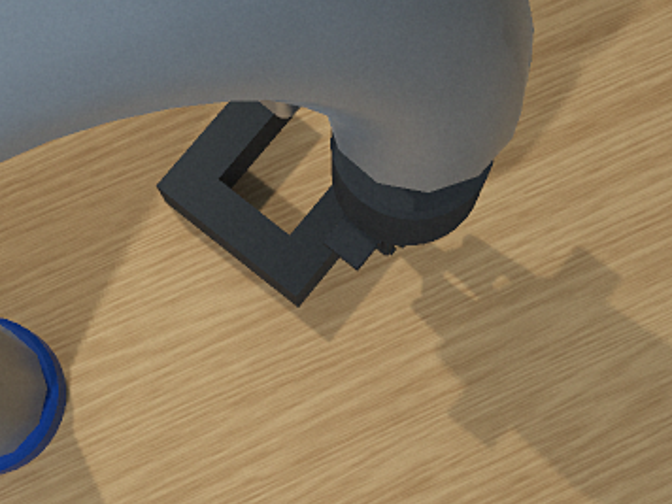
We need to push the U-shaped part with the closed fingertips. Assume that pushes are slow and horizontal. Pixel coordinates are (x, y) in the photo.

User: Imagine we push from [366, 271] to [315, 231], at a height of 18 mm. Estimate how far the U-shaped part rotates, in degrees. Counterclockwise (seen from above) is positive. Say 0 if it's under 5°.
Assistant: 0
